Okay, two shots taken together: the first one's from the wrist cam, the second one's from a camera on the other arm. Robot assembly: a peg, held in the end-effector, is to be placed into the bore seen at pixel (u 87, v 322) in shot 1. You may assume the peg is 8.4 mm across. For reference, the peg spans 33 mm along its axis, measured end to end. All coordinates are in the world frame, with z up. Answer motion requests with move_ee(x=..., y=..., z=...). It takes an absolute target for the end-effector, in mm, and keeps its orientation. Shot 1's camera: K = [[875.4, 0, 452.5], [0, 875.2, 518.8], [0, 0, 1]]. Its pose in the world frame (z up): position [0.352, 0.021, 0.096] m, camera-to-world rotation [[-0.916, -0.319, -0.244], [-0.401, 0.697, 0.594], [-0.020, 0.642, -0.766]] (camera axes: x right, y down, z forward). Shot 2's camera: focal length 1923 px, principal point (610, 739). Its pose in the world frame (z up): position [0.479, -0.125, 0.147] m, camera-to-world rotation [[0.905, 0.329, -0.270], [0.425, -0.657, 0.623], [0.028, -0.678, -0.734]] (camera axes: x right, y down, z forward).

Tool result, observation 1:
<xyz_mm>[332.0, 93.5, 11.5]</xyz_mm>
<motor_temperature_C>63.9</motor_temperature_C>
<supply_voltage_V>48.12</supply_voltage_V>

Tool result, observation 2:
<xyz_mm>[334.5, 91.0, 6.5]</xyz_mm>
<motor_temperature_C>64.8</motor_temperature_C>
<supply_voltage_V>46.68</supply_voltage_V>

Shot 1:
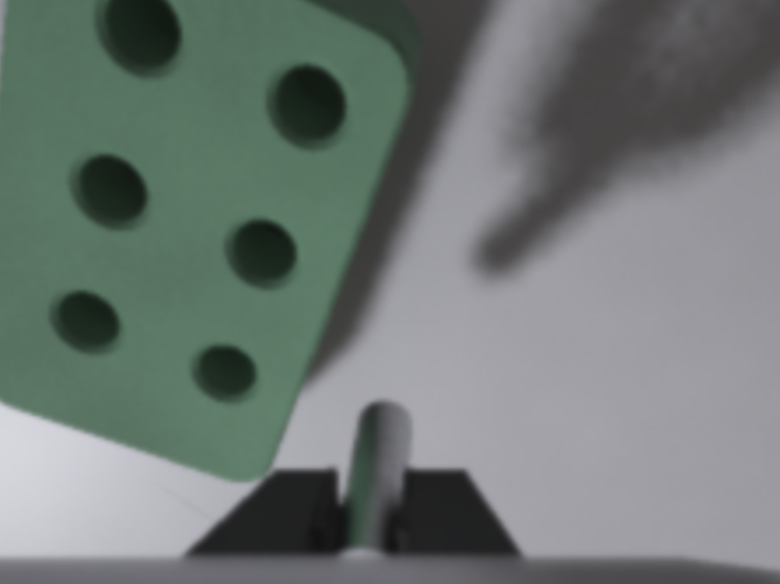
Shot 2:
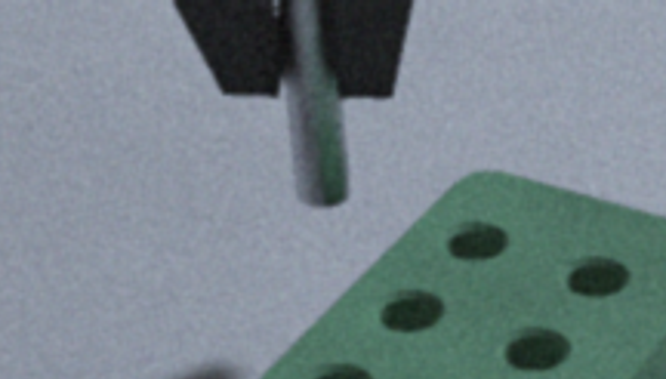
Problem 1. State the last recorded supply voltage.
46.68 V
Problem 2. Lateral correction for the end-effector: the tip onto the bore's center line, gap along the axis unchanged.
move_ee(x=378.7, y=94.4, z=6.5)
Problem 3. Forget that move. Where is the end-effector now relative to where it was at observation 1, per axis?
[2.5, -2.5, -5.0]
